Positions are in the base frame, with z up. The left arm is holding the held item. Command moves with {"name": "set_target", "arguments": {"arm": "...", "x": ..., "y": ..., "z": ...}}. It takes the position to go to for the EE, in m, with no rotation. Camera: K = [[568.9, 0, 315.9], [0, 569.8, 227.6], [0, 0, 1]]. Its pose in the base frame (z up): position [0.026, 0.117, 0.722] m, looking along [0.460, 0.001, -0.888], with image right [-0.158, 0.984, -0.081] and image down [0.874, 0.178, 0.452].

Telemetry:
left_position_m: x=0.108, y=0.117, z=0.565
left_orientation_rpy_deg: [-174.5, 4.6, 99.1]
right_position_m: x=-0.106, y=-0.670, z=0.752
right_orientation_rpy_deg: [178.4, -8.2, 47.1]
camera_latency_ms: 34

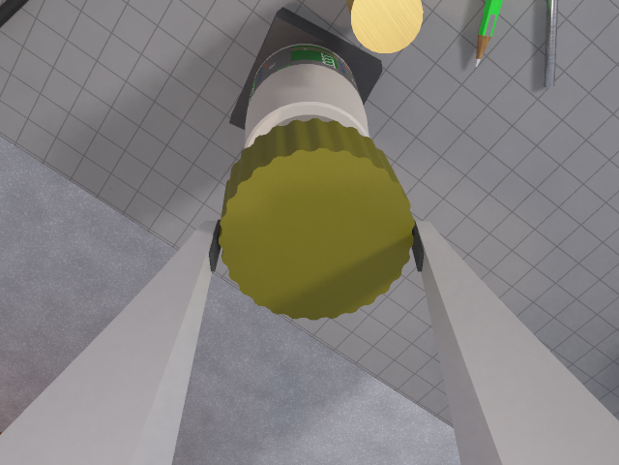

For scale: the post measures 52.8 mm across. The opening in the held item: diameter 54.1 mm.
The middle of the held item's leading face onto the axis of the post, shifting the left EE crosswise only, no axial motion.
{"name": "set_target", "arguments": {"arm": "left", "x": 0.112, "y": 0.118, "z": 0.565}}
